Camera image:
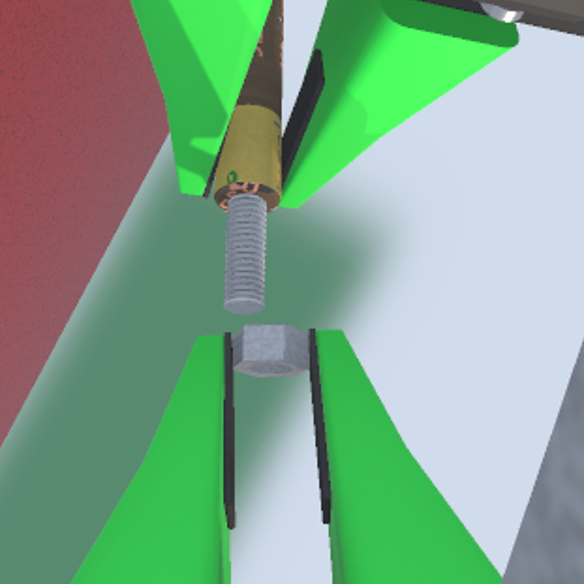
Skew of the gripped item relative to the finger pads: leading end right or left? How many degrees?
4° right
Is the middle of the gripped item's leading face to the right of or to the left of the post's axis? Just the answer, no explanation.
Right
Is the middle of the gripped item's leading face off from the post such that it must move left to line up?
Yes
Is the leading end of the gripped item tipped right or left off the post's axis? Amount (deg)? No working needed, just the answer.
0°
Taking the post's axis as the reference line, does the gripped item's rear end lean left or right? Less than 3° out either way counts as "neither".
neither
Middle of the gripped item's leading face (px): (270, 333)
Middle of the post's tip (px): (243, 307)
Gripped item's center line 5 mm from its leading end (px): (269, 368)
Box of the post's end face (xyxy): [223, 299, 264, 314]
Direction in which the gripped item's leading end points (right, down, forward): [0.02, -0.96, 0.28]
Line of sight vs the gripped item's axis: 73°
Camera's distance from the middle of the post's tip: 11.0 cm
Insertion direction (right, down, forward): [0.01, -0.94, 0.33]
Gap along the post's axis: 4 mm
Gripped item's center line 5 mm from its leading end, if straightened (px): (270, 367)
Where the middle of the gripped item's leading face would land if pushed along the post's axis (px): (271, 308)
